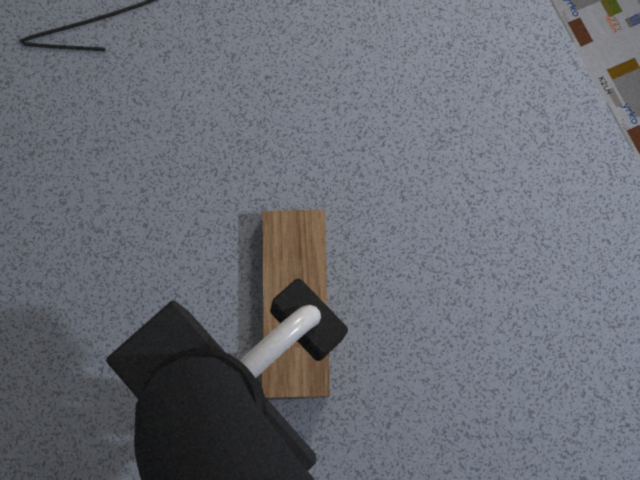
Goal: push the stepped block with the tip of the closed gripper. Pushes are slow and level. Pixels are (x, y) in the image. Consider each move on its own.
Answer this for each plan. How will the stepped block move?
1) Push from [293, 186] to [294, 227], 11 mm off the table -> It slides along with almost no turn.
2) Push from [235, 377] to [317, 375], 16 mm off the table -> It slides, and turns counterclockwise by about 30° (seen from above).
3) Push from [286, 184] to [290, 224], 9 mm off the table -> It slides along with almost no turn.
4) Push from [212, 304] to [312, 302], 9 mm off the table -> It slides, and turns clockwise by about 35° (seen from above).
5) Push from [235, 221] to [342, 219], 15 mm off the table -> It slides, and turns clockwise by about 35° (seen from above).
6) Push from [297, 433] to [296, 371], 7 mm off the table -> It slides along with almost no turn.
